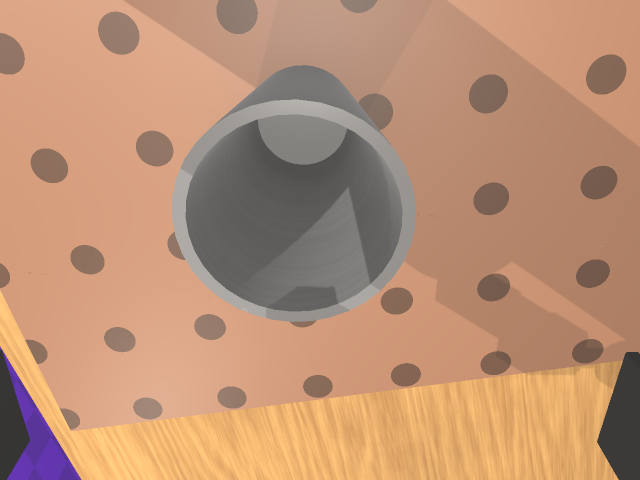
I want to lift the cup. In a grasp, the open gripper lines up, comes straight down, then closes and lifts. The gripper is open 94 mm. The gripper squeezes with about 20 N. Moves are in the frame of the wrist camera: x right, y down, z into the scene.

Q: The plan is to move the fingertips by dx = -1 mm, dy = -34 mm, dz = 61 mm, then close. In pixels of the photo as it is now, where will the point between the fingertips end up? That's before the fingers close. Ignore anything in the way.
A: (313, 206)

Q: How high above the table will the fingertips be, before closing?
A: 95 mm

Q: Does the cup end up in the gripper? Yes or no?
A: Yes

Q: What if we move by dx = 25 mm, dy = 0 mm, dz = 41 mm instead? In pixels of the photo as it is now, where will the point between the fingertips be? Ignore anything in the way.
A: (422, 347)

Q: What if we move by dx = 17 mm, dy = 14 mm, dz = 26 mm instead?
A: (398, 432)

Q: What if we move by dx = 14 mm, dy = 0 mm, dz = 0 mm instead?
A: (403, 396)

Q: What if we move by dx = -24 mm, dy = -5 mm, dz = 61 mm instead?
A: (226, 315)
